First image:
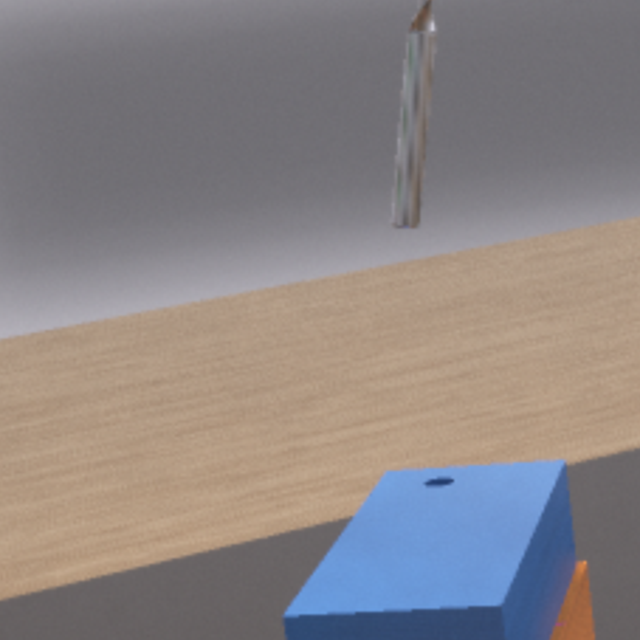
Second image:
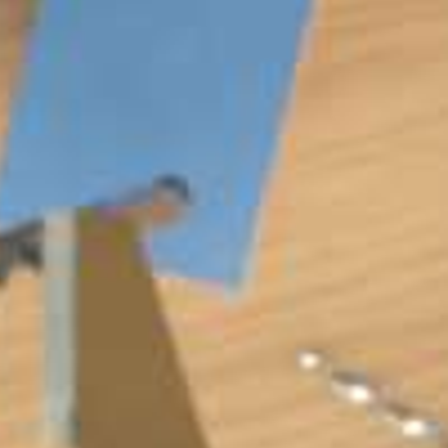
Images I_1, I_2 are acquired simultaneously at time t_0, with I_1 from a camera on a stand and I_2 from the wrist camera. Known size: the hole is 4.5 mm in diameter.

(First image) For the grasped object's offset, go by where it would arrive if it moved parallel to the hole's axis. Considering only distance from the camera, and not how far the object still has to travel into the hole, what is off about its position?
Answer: It is too close to the camera
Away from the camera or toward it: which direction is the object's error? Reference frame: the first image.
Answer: Toward the camera.
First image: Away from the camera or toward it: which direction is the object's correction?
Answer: Away from the camera.
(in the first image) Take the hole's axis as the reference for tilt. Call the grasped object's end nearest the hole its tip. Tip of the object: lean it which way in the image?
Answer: Right
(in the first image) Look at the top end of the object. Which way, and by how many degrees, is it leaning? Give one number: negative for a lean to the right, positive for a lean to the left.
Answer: -12°
